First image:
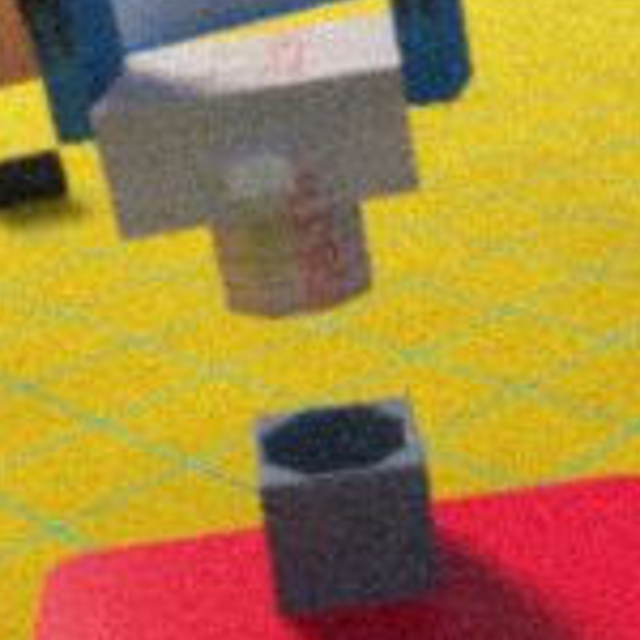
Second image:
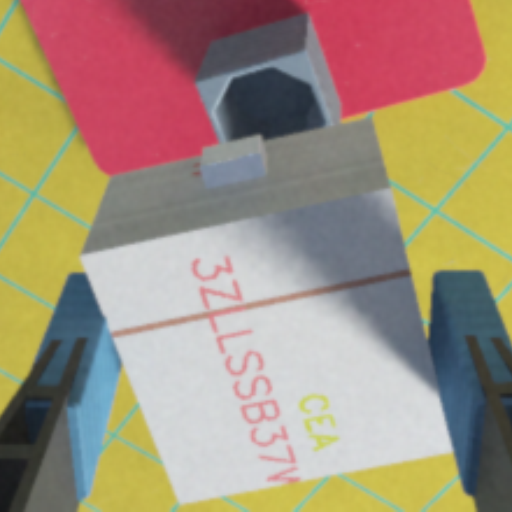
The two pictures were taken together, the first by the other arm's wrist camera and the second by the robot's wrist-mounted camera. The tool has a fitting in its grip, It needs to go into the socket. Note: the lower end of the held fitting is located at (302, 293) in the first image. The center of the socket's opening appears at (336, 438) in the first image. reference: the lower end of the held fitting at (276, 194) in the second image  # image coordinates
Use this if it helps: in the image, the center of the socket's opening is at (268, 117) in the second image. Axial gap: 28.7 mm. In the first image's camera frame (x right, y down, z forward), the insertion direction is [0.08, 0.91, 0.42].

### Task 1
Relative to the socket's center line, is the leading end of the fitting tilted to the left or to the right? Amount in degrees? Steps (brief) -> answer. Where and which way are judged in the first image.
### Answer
Leading end at (302, 293)
30 mm back along its center line: (270, 137)
If it were straight, that would be at (282, 137)
The difference has a component of 11.0 px to the left
At about 5.6 px/mm, that's 11.0 / 5.6 = 2.0 mm
Its tail end leans asin(2.0 / 30) = 4° that way, so its leading end points to the right
So: Right, 4 deg
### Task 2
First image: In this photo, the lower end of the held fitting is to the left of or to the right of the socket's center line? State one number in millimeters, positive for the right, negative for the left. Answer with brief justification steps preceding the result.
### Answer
Leading end at (302, 293), socket at (336, 438)
Gap along the axis ≈ 28.7 mm
Pushed straight in, it lands at (320, 429)
Its miss has a component of 14.9 px to the left
Scale that way ≈ 5.17 px/mm
Offset = 14.9 / 5.17 = 2.9 mm
So: -2.9
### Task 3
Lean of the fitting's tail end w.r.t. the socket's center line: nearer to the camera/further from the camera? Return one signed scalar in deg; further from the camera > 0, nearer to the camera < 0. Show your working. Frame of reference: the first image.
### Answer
If it were straight, the fitting would be seen about 69° from end-on
It's seen about 72° from end-on
Its tail end leans 72 - 69 = 3° further from the camera, so its leading end points nearer to the camera
So: 3
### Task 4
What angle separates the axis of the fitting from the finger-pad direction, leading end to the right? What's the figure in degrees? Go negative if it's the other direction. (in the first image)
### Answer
0
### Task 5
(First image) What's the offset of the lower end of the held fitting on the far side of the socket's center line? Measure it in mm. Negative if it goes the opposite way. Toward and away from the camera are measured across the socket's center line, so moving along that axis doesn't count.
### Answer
4.7
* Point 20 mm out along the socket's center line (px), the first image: (324, 343)
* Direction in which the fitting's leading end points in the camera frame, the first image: [0.15, 0.91, 0.38]
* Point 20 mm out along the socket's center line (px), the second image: (261, 158)
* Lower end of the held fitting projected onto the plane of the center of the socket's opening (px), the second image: (284, 130)
